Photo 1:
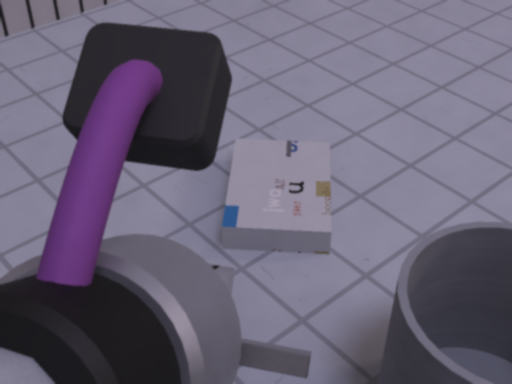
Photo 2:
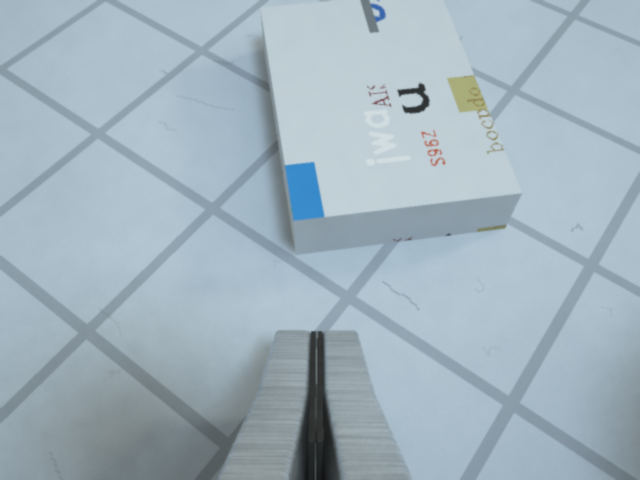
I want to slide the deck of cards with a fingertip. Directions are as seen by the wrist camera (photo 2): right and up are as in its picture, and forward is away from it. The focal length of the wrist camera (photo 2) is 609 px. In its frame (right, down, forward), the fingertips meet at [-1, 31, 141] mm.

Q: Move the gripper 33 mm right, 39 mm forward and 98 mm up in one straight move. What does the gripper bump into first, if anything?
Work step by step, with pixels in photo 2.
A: Path of the gripper's tip: [316, 373] to [427, 14]
Height above the table: 10 mm to 29 mm
After 42 mm, a finger hits the deck of cards at [328, 216].
Answer: The deck of cards

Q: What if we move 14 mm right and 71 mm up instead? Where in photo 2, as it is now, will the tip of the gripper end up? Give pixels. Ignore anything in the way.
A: [377, 67]
